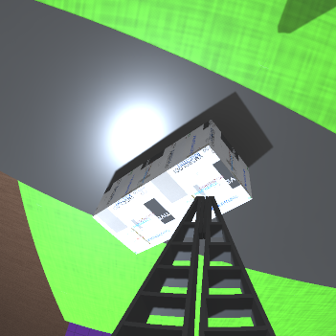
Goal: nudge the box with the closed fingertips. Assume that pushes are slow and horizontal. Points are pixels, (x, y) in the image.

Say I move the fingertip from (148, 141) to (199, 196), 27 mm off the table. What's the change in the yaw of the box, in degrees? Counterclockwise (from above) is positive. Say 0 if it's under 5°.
-35
